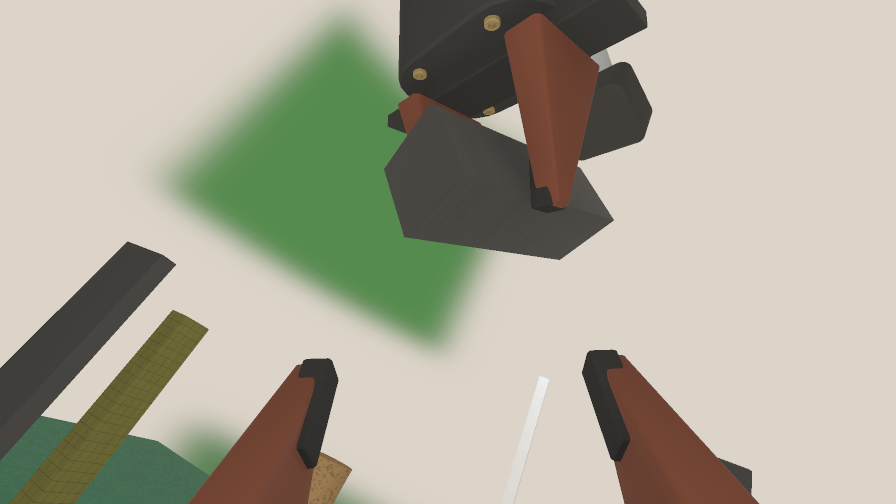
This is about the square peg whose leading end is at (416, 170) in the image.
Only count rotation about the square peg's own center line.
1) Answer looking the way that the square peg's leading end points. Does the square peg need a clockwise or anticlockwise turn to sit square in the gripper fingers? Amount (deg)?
Anticlockwise, 27°

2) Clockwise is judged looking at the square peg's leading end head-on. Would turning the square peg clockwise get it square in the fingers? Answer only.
Yes
